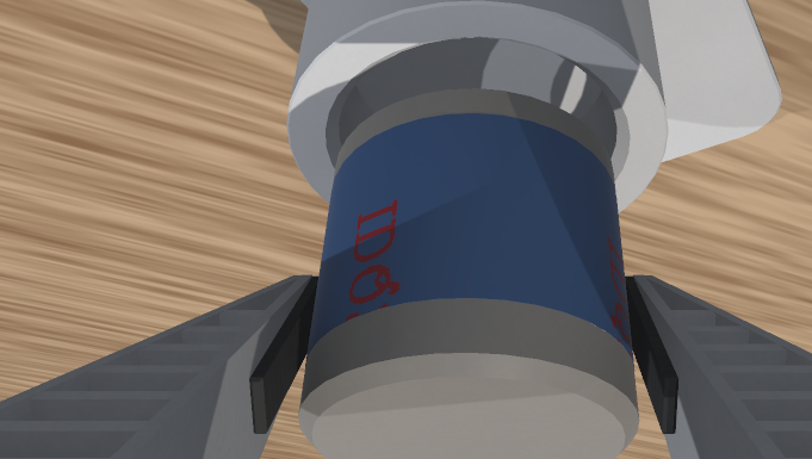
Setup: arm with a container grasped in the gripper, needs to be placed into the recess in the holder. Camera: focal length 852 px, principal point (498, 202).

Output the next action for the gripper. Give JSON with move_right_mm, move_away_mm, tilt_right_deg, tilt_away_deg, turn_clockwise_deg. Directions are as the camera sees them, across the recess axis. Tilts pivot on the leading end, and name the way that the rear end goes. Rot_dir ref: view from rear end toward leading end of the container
{"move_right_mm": 0.4, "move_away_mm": 0.7, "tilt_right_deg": 0, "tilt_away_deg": 0, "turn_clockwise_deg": 0}

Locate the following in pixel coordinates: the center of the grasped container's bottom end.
(475, 176)

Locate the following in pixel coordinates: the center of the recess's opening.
(478, 150)

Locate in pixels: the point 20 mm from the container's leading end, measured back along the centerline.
(472, 279)

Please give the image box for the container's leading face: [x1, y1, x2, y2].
[349, 88, 600, 246]

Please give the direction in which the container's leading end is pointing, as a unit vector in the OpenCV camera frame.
[0.00, -0.80, 0.60]

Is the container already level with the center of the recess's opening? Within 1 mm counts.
no

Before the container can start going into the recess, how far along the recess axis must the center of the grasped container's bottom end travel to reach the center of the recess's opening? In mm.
6.2 mm

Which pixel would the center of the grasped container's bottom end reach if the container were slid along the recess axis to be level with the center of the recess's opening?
(475, 148)
